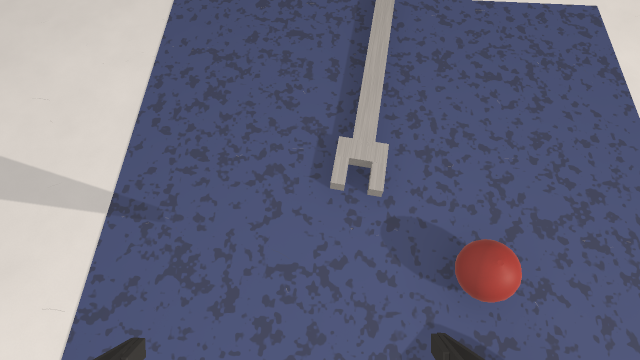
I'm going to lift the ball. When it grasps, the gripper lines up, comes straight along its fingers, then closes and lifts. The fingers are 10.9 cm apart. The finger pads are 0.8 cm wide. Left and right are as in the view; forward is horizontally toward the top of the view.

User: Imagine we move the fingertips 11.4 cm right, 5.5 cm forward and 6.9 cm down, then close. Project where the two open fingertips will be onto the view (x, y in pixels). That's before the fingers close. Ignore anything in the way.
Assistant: [398, 254] and [575, 252]

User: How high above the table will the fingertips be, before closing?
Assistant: 3.1 cm

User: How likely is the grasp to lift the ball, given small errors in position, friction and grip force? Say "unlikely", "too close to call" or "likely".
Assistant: too close to call

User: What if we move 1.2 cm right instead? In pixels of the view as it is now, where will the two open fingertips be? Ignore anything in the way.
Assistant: [178, 347] and [462, 342]

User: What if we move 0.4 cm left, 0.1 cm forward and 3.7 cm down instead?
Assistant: [169, 349] and [400, 345]

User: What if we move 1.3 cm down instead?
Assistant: [158, 348] and [421, 344]
